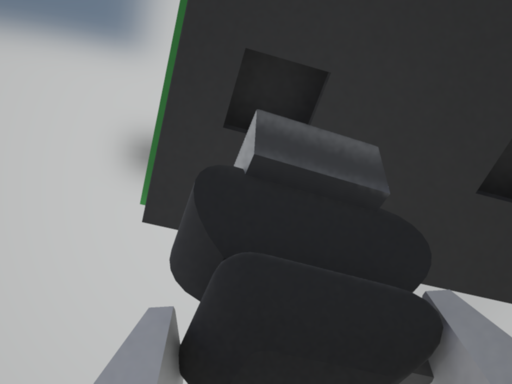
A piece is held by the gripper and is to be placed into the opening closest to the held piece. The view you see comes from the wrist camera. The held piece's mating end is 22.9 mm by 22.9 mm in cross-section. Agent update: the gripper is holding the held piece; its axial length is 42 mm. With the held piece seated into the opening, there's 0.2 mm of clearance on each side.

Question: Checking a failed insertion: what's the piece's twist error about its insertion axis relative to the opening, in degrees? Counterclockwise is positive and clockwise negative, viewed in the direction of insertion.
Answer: -2.5°
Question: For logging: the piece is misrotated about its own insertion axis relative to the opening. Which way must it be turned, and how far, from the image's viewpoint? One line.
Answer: counterclockwise 2.5 degrees
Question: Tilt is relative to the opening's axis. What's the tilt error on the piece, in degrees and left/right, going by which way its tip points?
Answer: 3.9° right
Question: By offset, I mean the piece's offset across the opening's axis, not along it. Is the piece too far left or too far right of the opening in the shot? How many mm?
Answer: Right, 2.1 mm
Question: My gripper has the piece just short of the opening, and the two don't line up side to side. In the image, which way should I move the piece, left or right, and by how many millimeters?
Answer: Left, 2.1 mm
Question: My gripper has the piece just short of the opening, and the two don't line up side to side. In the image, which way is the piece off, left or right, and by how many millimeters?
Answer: Right, 2.1 mm
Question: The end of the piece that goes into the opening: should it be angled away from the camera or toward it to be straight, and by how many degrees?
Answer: Away from the camera, 8.3°
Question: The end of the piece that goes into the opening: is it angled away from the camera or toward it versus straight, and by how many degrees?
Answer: Toward the camera, 8.3°
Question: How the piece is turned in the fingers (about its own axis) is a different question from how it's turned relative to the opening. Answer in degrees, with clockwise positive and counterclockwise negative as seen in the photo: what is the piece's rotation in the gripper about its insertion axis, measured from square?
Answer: +20.4°
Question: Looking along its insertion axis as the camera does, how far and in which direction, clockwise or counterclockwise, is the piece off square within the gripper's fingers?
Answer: It's 20.4° clockwise off square in the fingers.
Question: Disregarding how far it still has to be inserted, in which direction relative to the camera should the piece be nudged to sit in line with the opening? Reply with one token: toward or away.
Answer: away
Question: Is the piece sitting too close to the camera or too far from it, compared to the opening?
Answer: Too close
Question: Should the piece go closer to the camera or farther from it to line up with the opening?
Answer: Farther
